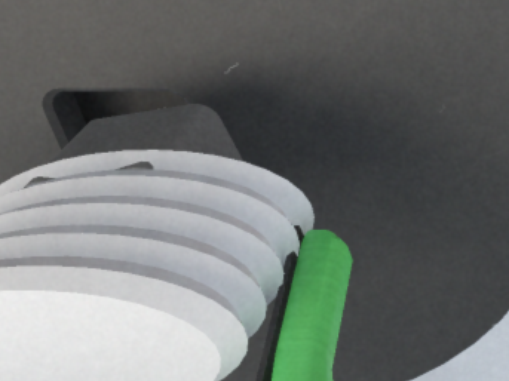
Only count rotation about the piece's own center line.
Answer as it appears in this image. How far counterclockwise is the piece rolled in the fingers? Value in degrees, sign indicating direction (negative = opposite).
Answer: +12
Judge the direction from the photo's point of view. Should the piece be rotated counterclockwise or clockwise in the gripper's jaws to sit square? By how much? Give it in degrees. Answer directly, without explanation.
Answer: 12° clockwise
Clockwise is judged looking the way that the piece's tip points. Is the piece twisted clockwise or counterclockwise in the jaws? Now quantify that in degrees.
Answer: 12° counterclockwise
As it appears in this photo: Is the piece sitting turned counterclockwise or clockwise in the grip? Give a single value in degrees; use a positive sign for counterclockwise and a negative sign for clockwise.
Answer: +12
